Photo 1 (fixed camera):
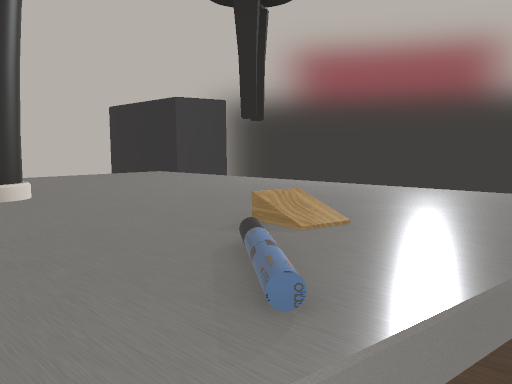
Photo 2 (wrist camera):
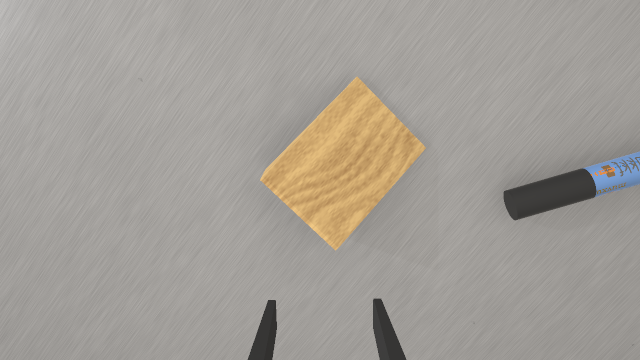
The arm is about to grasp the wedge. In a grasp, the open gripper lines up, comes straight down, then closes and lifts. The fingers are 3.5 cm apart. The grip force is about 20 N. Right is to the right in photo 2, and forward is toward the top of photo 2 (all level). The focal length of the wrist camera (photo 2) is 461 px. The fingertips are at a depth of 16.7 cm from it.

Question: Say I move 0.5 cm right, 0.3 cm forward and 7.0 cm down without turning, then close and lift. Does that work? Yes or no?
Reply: No

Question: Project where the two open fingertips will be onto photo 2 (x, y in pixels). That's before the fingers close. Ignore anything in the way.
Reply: (297, 237) and (366, 236)

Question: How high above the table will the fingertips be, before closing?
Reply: 1.6 cm

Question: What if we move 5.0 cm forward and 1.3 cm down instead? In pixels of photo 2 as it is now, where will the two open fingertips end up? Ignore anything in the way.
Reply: (276, 171) and (372, 169)

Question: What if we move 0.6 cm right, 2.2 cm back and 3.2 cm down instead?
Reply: (296, 321) and (376, 319)
